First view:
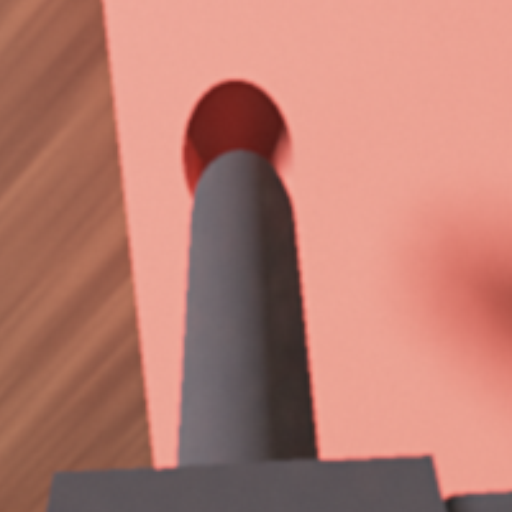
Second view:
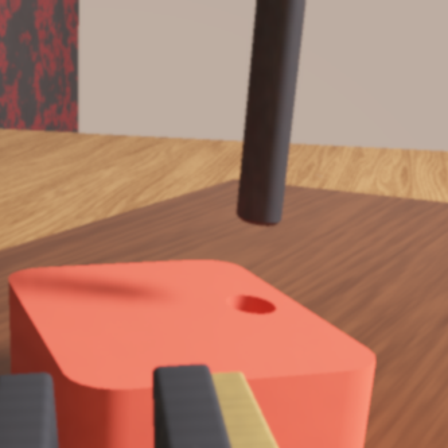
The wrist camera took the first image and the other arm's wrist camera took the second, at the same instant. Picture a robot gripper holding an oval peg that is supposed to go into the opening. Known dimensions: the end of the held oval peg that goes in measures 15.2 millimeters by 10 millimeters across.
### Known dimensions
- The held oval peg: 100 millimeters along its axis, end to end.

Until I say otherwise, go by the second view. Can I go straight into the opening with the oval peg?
Yes. It's lined up and straight, so push it straight in.
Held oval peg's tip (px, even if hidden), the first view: (242, 227)
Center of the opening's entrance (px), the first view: (238, 159)
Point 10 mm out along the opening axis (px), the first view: (240, 189)
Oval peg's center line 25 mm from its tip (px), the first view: (245, 330)
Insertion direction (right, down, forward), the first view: [-0.02, -0.51, 0.86]
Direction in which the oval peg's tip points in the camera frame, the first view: [0.00, -0.51, 0.86]
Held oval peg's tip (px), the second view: (258, 220)
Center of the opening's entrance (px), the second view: (250, 304)
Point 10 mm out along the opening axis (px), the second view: (254, 265)
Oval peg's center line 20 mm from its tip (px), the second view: (266, 135)
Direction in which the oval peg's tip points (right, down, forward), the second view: [-0.03, 0.92, 0.39]
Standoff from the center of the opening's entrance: 21.0 mm
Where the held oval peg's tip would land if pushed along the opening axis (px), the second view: (251, 304)
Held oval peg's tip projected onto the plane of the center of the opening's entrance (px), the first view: (237, 160)
